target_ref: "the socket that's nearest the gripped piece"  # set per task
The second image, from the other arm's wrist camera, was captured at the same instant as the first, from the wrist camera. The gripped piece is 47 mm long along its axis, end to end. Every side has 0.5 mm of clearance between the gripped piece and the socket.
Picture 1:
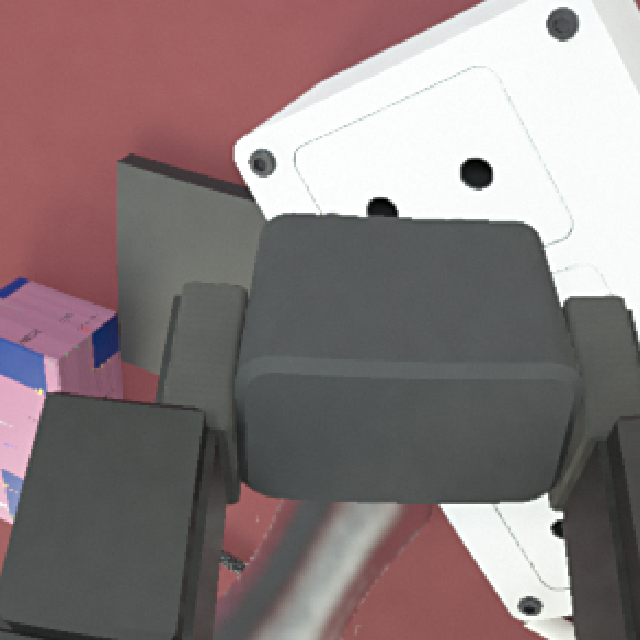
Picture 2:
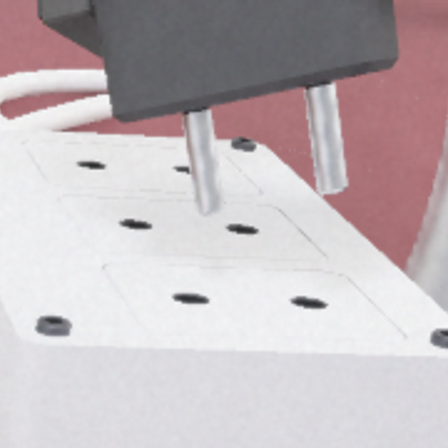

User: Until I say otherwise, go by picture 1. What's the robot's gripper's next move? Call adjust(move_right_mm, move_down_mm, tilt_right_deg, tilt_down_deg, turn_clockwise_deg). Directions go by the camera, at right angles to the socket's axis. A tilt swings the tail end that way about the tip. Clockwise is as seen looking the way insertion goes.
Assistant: adjust(0.9, 1.1, -20, -8, -35)
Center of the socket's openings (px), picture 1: [428, 193]
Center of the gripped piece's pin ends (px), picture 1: [394, 224]
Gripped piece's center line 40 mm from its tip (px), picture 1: [404, 403]
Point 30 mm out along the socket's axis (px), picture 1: [367, 274]
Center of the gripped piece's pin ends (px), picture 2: [271, 203]
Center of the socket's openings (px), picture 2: [250, 300]
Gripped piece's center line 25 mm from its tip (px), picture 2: [246, 25]
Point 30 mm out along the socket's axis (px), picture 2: [284, 98]
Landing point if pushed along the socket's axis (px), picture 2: [253, 303]
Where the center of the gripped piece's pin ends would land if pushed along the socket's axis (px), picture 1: [423, 187]

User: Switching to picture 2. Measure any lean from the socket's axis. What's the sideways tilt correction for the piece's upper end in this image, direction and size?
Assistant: Right, 18.1°
